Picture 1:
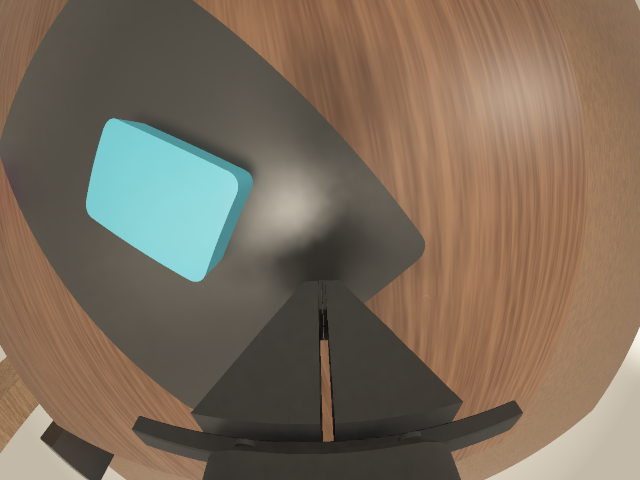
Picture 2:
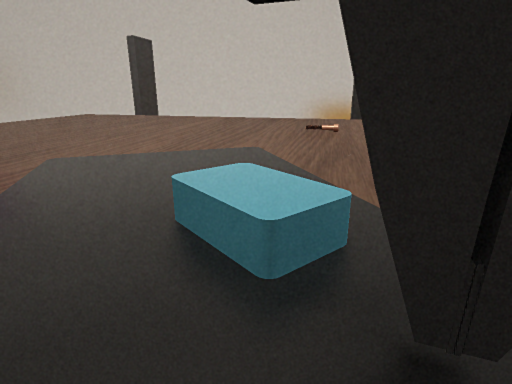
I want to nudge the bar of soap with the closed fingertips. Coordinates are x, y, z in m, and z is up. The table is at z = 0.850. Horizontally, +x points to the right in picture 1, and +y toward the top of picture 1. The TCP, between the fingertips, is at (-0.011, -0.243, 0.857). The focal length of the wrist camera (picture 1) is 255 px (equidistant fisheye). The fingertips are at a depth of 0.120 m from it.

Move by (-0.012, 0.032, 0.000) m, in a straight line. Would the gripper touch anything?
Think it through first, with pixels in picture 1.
Path of the gripper's tip: (322, 294) to (294, 230)
Height above the table: 0.007 m to 0.007 m
Nothing is in the way.
Answer: No.
